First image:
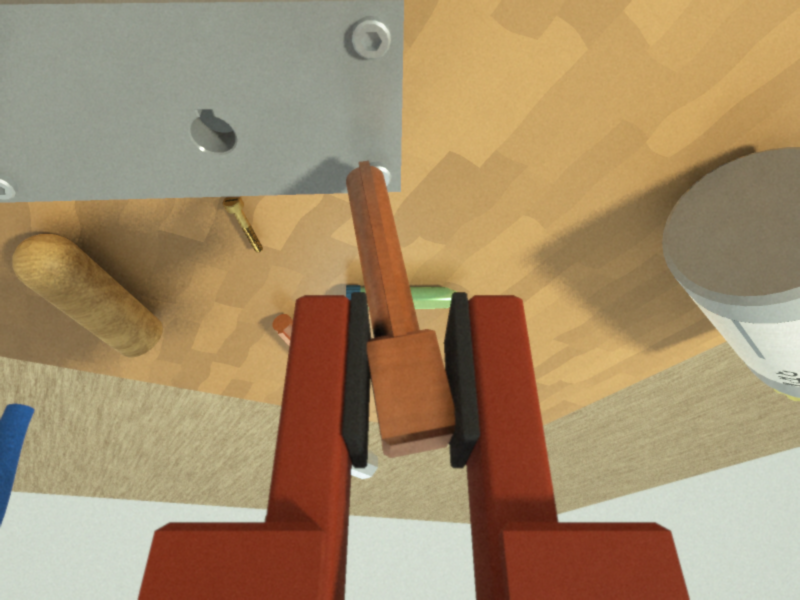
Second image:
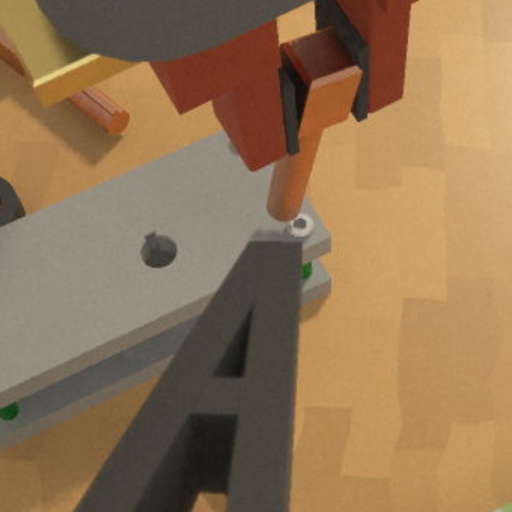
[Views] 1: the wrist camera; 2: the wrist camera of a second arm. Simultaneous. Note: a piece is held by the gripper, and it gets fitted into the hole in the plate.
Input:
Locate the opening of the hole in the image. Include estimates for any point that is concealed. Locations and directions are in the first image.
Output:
[212, 135]
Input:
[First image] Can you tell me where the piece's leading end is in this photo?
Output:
[365, 179]
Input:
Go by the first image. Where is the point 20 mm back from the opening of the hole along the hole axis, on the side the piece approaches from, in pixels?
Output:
[193, 205]
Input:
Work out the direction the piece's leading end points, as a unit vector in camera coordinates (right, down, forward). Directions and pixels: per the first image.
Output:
[-0.19, -0.86, 0.47]
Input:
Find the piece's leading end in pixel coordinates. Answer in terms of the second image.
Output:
[283, 207]
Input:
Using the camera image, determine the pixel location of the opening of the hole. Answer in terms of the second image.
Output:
[158, 251]
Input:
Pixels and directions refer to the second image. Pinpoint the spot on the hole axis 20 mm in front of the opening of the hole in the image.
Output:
[143, 205]
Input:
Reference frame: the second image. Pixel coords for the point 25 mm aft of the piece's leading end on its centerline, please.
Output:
[298, 146]
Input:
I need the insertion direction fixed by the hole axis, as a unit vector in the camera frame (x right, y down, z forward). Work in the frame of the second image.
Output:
[0.03, 0.45, 0.89]
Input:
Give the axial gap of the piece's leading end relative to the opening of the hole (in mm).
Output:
6.2 mm
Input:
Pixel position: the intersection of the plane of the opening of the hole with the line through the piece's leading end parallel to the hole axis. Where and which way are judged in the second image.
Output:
[284, 221]
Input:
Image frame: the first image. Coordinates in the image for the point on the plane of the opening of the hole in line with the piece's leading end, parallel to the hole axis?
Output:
[364, 160]
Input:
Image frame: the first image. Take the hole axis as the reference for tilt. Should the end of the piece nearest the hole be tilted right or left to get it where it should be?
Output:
right
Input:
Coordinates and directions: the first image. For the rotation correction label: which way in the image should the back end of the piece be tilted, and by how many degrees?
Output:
Left, 9°
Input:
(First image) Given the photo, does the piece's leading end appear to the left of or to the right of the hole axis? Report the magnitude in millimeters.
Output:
right, 30.8 mm
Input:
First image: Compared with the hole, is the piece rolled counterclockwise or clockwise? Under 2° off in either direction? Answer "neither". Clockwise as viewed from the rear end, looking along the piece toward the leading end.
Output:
neither
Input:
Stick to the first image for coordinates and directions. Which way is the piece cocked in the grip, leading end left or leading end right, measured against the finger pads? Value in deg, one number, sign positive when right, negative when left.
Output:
-11
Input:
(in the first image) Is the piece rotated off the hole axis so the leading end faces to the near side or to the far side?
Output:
near side
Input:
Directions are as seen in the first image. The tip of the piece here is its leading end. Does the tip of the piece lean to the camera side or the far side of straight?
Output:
It leans to the camera side, by 4°.
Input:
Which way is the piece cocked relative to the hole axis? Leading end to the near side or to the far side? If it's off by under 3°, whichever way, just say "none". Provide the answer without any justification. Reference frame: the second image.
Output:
far side
